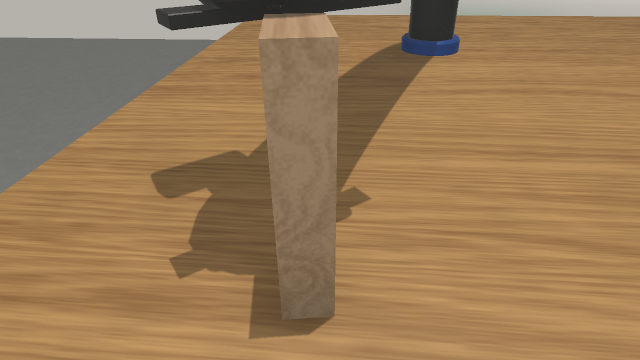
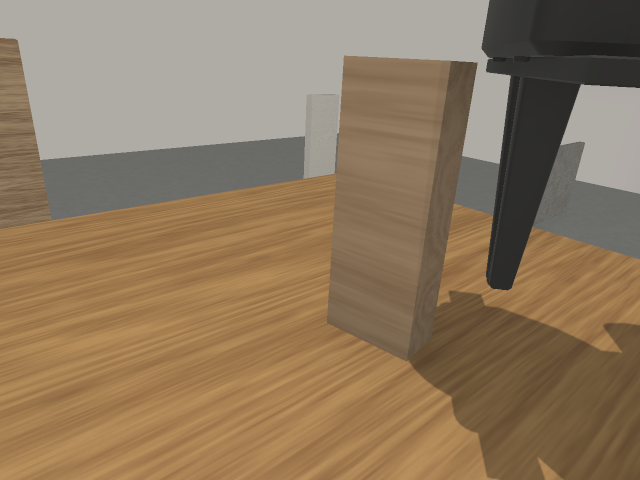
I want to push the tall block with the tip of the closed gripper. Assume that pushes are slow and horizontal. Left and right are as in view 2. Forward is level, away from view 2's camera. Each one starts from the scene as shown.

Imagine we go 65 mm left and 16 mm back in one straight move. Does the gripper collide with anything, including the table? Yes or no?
Yes

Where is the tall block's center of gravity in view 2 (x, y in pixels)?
(391, 210)

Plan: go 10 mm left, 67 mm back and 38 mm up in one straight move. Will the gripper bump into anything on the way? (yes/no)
no
